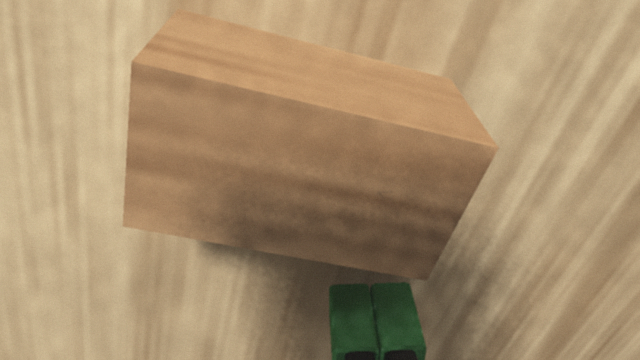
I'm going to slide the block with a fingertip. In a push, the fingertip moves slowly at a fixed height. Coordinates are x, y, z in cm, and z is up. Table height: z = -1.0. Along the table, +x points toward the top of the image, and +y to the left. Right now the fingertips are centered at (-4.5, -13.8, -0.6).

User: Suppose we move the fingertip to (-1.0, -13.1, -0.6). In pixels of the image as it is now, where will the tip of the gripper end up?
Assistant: (337, 129)

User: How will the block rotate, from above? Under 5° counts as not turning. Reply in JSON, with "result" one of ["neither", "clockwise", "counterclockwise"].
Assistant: {"result": "counterclockwise"}
